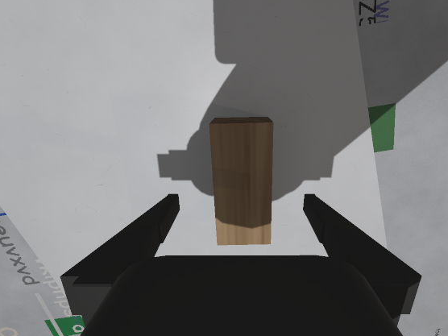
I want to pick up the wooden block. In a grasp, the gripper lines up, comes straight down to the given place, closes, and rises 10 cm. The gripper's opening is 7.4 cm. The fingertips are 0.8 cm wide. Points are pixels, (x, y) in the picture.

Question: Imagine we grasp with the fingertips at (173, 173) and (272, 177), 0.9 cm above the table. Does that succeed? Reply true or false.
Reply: true
